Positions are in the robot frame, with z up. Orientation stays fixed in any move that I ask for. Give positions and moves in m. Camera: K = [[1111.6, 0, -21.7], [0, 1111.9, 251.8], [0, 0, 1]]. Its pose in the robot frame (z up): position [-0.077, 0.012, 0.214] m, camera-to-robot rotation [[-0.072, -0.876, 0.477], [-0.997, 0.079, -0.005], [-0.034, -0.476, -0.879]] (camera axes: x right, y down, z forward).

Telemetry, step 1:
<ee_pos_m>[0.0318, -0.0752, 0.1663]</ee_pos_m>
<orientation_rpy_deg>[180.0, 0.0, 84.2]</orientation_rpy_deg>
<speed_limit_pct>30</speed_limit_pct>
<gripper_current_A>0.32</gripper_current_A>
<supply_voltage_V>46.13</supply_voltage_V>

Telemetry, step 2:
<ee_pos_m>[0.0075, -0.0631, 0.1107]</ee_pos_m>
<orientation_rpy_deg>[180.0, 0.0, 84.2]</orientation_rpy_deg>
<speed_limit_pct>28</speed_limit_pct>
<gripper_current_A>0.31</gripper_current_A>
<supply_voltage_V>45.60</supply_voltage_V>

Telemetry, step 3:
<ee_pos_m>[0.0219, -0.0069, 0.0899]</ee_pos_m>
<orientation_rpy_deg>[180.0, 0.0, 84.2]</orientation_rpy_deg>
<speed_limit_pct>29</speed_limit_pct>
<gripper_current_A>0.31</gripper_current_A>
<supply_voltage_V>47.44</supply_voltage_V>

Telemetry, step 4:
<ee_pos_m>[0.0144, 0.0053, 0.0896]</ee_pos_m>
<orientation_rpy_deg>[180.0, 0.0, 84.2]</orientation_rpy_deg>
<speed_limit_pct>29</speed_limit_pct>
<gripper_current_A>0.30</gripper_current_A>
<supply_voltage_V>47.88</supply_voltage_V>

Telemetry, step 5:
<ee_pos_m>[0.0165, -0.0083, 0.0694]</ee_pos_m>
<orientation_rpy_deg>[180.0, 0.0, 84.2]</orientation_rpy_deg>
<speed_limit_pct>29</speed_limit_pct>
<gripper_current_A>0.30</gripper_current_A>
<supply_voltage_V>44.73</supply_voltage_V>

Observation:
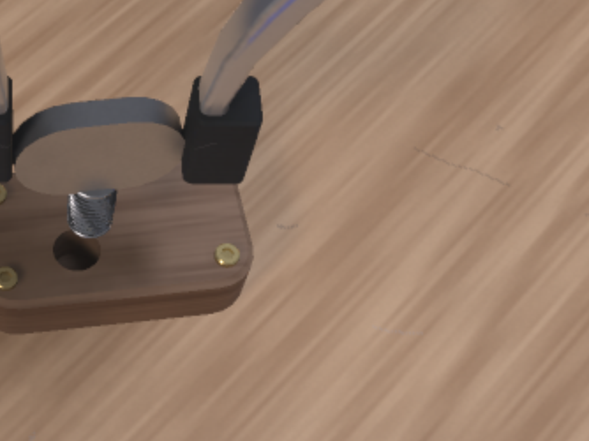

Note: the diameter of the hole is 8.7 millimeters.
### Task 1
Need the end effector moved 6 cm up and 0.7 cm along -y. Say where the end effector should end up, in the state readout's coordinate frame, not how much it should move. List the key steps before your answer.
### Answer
Now at [0.0165, -0.0083, 0.0694]
Move by [0.0000, -0.0070, 0.0600]
x: 0.0165 + 0.0000 = 0.0165
y: -0.0083 - 0.0070 = -0.0153
z: 0.0694 + 0.0600 = 0.1294
Final answer: [0.0165, -0.0153, 0.1294]

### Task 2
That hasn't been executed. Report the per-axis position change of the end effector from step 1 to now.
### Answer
[-0.0153, 0.0669, -0.0969]

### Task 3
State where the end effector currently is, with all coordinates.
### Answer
[0.0165, -0.0083, 0.0694]

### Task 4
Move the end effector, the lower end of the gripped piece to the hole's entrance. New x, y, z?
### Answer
[0.0179, -0.0068, 0.0562]
